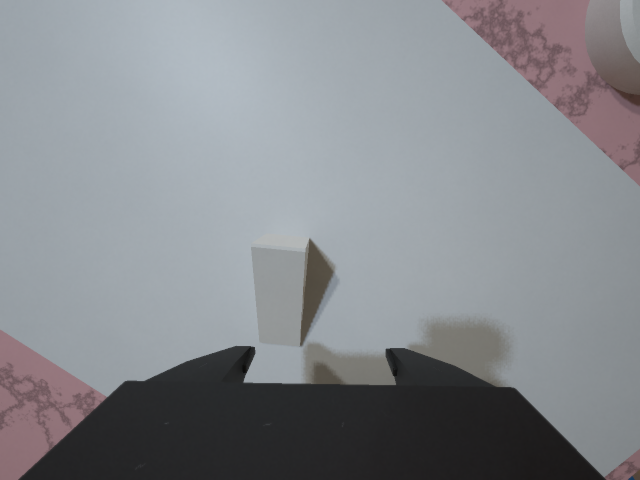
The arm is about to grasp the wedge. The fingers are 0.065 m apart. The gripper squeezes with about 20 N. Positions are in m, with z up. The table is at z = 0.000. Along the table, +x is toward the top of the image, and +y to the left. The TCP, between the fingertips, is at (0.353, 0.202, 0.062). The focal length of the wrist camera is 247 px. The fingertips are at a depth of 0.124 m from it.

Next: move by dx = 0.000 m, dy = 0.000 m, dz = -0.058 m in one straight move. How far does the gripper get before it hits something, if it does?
About 0.044 m

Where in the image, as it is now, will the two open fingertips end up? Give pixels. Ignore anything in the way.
(277, 301) and (366, 302)

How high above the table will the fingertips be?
0.005 m
